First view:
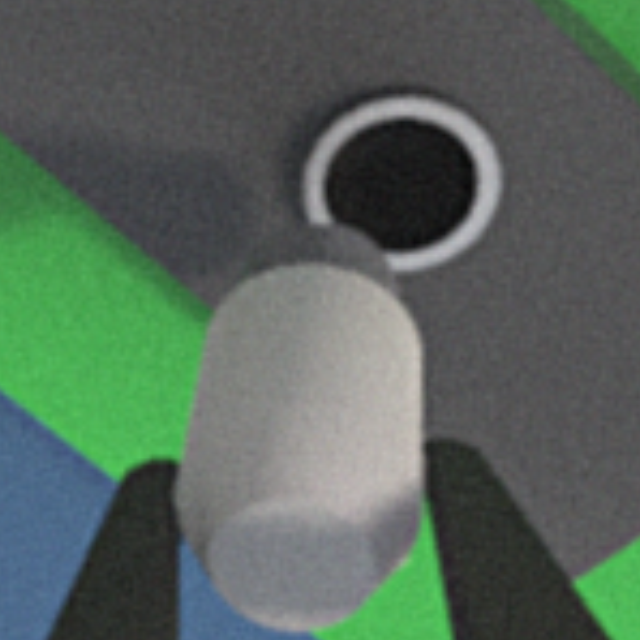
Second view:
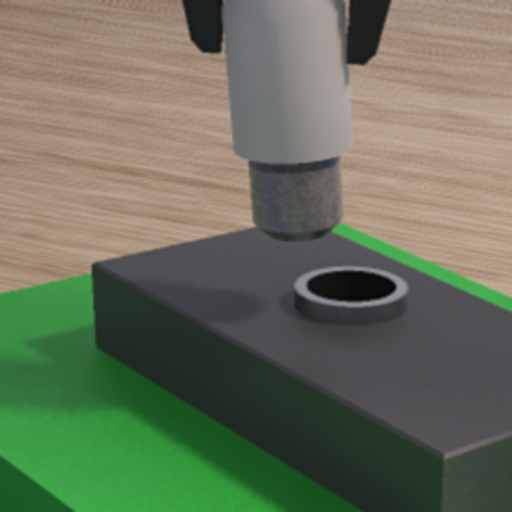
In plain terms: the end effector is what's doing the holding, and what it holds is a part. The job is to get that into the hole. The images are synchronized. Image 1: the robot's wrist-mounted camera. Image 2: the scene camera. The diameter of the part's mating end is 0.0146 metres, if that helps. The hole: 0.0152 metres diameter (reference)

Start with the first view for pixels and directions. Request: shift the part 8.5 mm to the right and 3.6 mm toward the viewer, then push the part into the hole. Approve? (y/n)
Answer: No. Tilt the part's tail end 4 degrees to the right, pivoting on its tip. Then make that move, and guide it straight in.
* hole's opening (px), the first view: [400, 186]
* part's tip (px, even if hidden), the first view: [318, 280]
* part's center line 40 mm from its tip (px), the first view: [293, 541]
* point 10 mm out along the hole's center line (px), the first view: [407, 234]
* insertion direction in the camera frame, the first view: [0.14, -0.52, 0.84]
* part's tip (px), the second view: [299, 231]
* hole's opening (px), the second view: [351, 286]
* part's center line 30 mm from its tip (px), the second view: [286, 45]
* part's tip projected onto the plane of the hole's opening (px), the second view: [299, 292]
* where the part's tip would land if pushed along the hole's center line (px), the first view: [315, 228]
